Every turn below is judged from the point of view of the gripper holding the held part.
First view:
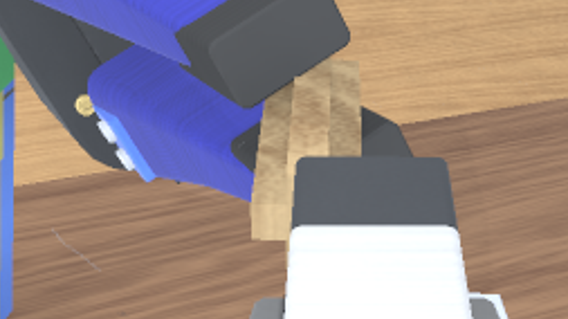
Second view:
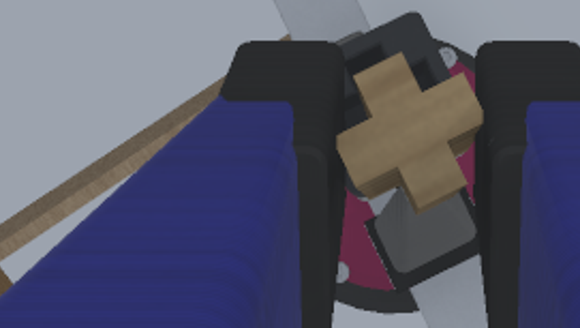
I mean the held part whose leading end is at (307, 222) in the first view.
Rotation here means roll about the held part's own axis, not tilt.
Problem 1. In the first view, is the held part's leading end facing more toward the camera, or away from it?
Toward
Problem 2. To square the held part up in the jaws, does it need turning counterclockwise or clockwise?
Clockwise
